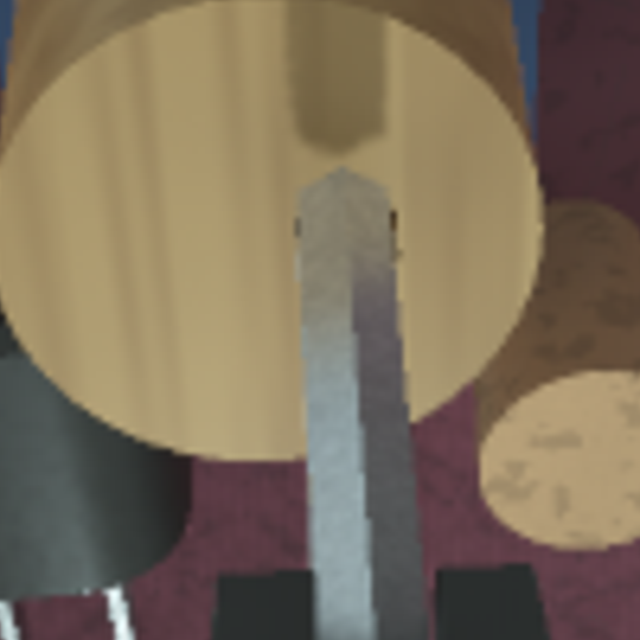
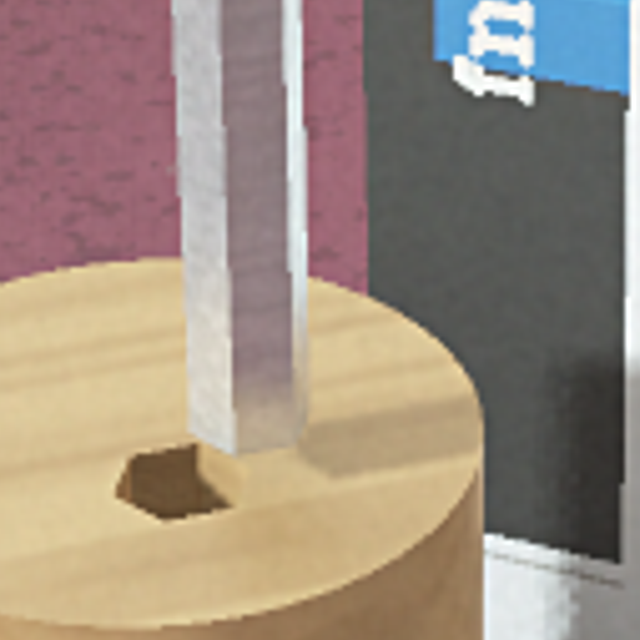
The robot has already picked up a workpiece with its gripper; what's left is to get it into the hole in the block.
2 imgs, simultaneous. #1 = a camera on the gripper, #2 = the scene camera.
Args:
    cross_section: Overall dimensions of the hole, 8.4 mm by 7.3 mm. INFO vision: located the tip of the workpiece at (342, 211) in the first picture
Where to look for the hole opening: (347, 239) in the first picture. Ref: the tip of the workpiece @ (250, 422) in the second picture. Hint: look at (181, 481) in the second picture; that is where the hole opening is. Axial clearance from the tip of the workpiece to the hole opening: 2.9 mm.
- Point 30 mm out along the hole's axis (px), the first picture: (363, 521)
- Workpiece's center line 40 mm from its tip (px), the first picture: (369, 615)
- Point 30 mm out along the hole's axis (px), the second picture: (158, 22)
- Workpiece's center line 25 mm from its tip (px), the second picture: (237, 41)
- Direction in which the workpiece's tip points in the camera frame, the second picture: [0.06, 0.87, 0.48]
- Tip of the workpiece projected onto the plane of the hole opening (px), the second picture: (252, 464)
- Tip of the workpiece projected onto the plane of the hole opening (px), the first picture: (340, 187)

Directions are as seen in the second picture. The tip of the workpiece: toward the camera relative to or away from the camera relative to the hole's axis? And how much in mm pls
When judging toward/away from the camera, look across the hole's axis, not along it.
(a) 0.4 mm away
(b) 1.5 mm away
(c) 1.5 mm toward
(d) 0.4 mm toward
b

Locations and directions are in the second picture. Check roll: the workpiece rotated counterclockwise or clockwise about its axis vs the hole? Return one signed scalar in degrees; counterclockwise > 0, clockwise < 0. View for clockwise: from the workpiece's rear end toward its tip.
-1.9
